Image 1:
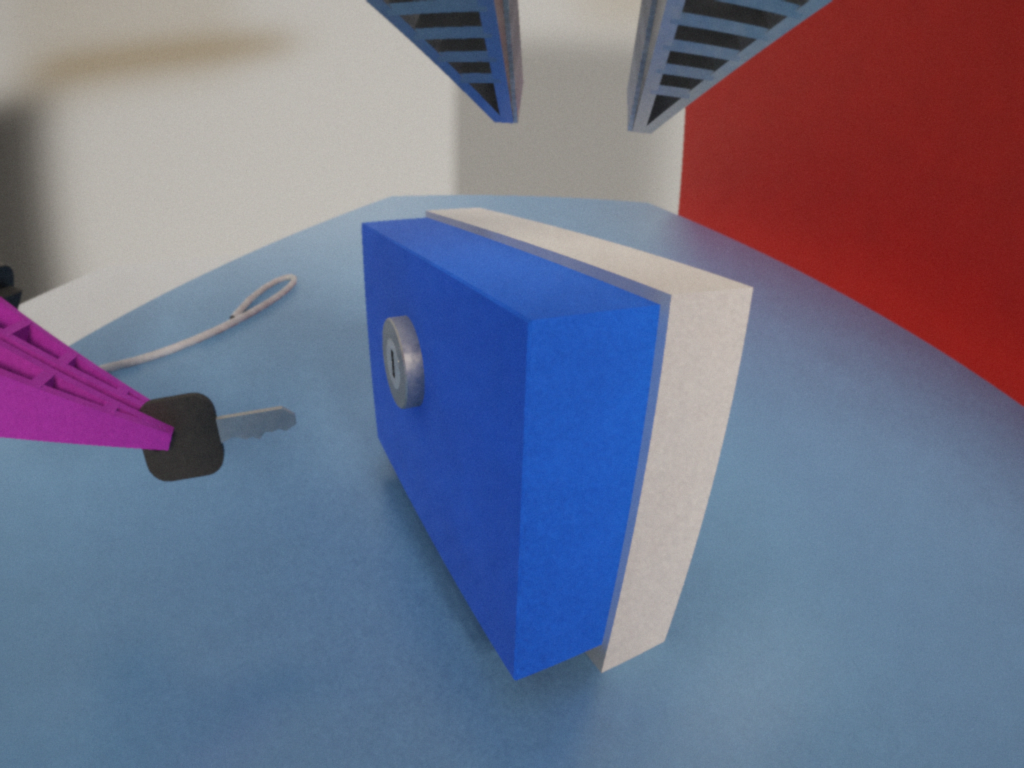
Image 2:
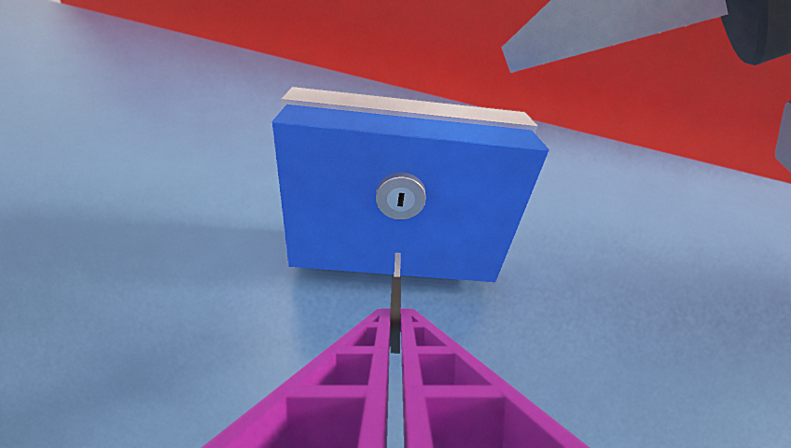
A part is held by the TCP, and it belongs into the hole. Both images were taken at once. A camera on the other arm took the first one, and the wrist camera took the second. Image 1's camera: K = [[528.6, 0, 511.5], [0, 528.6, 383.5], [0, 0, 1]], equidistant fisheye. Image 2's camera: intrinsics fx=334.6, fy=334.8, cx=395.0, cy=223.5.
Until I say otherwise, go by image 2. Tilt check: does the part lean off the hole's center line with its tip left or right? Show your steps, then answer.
Tip at (398, 254)
30 mm back along its center line: (396, 310)
If it were straight, that would be at (398, 311)
The difference has a component of 2.5 px left
At about 2.83 px/mm, that's 2.5 / 2.83 = 0.9 mm
Its back end leans asin(0.9 / 30) = 2° that way, so its tip points right
Final answer: right
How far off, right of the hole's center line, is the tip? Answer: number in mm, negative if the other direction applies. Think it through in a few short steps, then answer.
Tip at (398, 254), hole at (400, 199)
Gap along the axis ≈ 27.1 mm
Pushed straight in, it lands at (397, 217)
Its miss has a component of 3.5 px left
Scale that way ≈ 2.08 px/mm
Offset = 3.5 / 2.08 = 1.7 mm
Final answer: -1.7
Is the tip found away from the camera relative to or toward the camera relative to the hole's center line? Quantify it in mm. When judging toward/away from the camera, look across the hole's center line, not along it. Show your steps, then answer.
Image 2: tip at (398, 254), hole at (400, 199)
Image 1: tip at (295, 418), hole at (393, 363)
Let g be the gap along the axis, d the offset away from image 2's camera, and s the offset to the right in image 2
s ≈ -1.7 mm
In image 2 it looks 23.2 mm out along the axis: 0.54 g + 0.84 d + 0.01 s = 23.2
In image 1 it looks 27.4 mm out along the axis: 0.98 g + 0.06 d - 0.2 s = 27.4
Solving: g = 27.0 mm, d = 10.3 mm
Final answer: 10.3 mm away
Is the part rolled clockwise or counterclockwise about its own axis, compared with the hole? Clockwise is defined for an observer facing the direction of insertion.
counterclockwise
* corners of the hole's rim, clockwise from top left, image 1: (390, 348), (393, 351), (395, 379), (392, 375)
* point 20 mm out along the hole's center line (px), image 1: (317, 376)
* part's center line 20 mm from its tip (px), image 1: (221, 430)
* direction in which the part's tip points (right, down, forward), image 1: [0.91, -0.15, 0.39]
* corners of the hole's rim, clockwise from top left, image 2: (399, 192), (404, 193), (402, 206), (397, 206)
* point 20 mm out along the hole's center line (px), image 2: (401, 225)
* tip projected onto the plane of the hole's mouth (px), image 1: (395, 399)
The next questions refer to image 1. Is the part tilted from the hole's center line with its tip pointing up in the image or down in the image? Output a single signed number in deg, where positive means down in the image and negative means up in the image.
1
